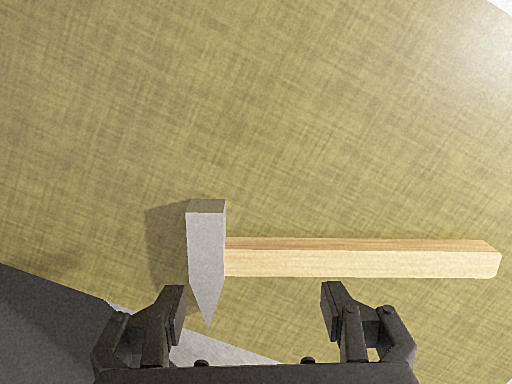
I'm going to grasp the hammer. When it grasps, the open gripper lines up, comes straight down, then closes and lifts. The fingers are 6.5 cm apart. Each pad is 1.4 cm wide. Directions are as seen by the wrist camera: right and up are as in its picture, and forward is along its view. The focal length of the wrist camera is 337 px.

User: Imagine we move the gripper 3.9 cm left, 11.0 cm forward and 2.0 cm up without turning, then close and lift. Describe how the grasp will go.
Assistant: It's held firmly, and lifts cleanly.
